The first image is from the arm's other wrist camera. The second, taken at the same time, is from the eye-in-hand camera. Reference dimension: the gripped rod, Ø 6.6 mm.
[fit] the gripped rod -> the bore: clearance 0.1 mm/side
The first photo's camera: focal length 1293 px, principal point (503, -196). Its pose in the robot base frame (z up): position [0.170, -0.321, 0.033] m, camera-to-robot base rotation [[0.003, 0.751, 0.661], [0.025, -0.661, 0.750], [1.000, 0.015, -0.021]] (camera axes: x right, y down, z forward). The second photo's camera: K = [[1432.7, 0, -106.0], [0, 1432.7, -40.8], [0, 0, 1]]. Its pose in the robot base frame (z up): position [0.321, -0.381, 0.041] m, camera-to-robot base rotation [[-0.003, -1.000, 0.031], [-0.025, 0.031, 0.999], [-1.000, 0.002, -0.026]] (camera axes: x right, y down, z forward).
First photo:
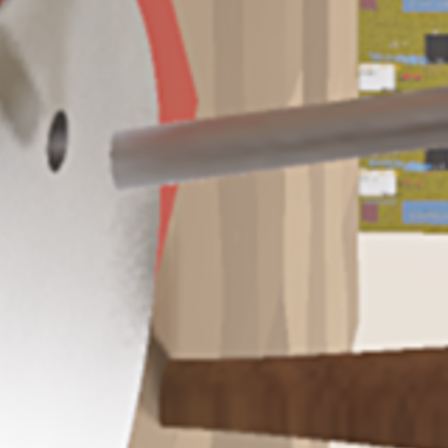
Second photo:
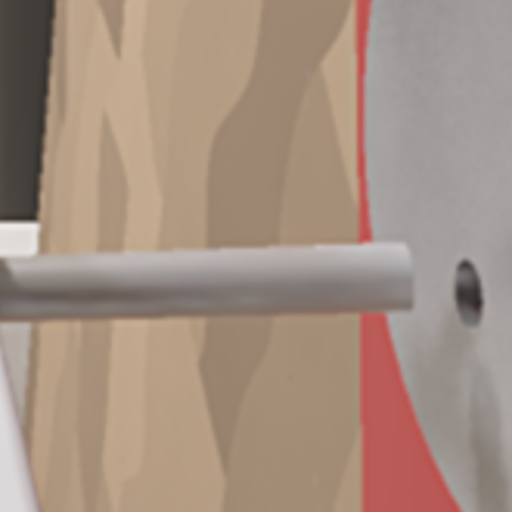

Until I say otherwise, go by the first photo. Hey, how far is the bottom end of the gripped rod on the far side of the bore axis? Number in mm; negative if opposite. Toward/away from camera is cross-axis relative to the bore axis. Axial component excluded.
1.0

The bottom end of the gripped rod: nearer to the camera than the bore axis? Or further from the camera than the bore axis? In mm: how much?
further, 1.0 mm

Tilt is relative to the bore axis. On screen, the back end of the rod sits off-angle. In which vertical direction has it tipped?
Up

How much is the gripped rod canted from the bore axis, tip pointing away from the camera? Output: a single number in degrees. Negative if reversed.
-2.2

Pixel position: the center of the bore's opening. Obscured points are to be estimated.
(58, 141)

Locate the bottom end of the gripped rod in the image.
(118, 160)

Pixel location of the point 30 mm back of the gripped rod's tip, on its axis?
(387, 123)

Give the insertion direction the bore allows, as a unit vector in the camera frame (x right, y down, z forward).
[-1.00, -0.01, 0.02]

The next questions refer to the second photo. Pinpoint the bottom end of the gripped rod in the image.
(406, 277)

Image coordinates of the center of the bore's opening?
(468, 294)

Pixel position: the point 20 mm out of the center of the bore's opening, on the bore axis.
(267, 296)

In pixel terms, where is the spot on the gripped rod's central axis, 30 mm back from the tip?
(97, 286)

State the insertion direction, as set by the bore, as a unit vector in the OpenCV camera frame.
[1.00, 0.00, 0.03]

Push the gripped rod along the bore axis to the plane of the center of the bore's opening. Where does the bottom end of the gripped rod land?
(472, 276)

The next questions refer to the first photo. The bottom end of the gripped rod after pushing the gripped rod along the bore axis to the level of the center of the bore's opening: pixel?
(59, 159)

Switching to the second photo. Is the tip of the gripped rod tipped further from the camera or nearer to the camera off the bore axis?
nearer

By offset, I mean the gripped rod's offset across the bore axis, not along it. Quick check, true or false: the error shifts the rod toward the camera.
True

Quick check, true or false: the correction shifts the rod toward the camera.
False
